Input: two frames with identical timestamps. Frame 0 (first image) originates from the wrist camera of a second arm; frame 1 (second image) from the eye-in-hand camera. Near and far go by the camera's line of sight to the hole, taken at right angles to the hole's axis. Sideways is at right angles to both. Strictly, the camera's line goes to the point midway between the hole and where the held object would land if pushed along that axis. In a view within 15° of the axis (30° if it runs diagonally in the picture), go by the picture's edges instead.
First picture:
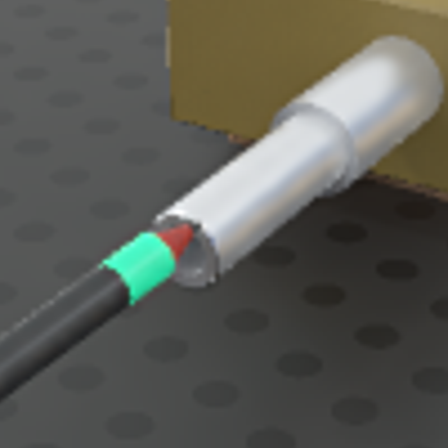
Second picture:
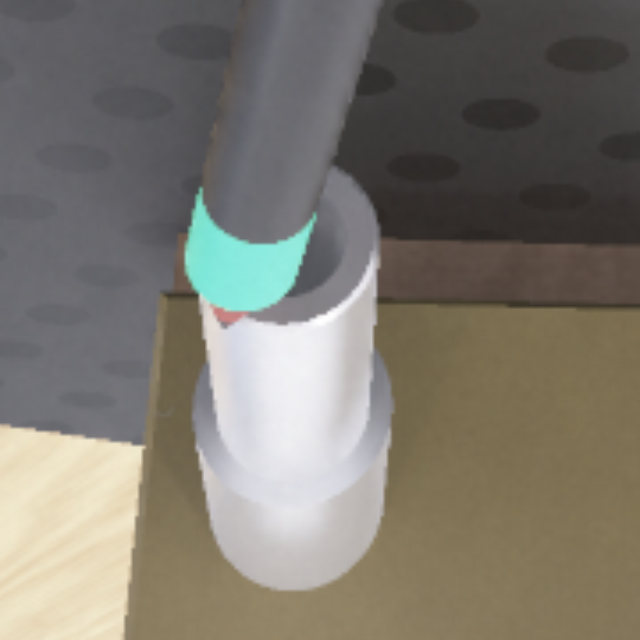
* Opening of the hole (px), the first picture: [183, 251]
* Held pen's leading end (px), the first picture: [199, 223]
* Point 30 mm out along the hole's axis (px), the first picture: [68, 342]
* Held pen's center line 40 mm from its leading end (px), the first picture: [12, 360]
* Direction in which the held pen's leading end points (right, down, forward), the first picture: [0.66, -0.52, 0.53]
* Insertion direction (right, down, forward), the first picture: [0.56, -0.48, 0.67]
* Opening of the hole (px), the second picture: [286, 239]
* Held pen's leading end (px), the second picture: [224, 323]
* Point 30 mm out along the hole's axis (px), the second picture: [279, 55]
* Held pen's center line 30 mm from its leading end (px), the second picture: [284, 102]
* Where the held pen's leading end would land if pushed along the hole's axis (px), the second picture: [225, 327]
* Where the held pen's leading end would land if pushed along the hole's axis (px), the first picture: [202, 220]
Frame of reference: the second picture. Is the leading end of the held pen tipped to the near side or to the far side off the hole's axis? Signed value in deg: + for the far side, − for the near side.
-5
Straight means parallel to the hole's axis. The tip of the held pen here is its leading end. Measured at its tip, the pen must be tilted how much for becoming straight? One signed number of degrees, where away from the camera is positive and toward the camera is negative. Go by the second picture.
+5°
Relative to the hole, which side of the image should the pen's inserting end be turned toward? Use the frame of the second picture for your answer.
Right
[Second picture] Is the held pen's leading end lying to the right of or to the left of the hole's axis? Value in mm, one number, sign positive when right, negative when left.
-4.6
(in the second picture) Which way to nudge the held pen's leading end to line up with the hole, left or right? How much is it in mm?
Right, 4.6 mm
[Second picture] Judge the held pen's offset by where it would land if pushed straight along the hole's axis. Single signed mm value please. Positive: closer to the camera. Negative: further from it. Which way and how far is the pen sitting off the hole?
5.7
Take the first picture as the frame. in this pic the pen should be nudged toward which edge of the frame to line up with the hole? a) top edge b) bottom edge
b
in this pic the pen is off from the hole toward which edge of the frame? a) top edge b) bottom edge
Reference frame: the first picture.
a
